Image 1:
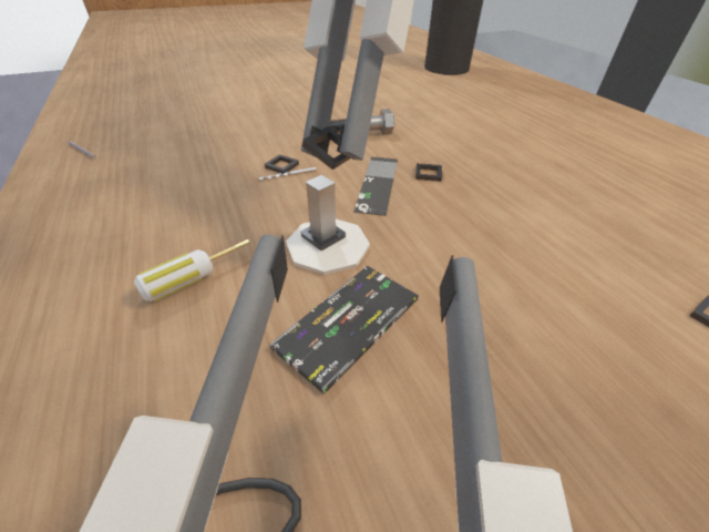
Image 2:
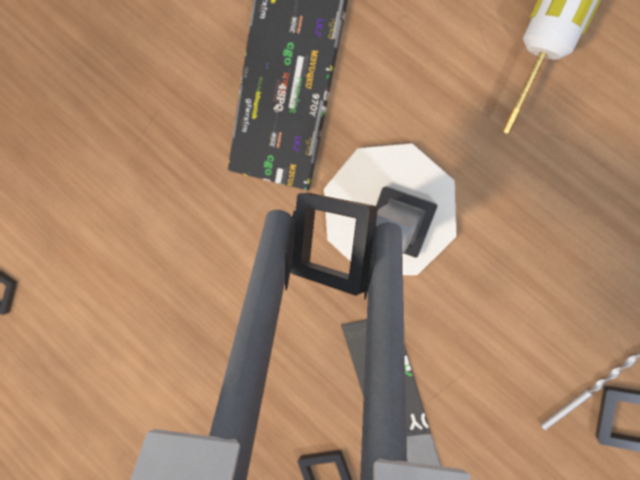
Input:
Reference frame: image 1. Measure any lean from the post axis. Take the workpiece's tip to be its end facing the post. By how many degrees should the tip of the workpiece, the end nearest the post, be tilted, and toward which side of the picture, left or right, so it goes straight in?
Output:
15° to the right
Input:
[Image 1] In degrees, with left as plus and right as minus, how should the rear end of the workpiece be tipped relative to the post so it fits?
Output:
+15°
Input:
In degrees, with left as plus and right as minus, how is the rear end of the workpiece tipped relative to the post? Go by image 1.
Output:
-15°
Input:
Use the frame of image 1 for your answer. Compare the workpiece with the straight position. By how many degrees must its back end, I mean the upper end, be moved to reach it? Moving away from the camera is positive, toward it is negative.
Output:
+13°
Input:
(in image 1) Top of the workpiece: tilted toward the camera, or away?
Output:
Toward
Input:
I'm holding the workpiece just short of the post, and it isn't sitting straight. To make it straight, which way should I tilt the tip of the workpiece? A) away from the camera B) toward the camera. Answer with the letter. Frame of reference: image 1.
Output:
B
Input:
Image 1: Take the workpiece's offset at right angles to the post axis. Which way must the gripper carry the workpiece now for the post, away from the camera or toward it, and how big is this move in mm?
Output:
Away from the camera, 9 mm.
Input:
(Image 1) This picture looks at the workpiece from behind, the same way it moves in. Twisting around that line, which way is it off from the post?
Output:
Counterclockwise.
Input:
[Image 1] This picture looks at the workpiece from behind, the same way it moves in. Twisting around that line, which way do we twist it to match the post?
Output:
Clockwise.
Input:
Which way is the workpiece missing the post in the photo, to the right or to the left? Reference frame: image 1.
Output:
It's missing it to the right.
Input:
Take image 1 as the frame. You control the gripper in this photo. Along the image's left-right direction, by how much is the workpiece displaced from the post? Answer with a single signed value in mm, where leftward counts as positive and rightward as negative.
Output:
-7 mm
